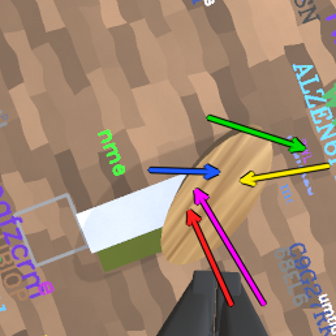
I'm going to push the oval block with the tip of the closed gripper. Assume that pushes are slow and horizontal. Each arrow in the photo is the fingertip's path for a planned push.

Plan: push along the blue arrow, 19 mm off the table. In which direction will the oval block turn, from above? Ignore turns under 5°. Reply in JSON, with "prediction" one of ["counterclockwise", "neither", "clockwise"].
{"prediction": "clockwise"}
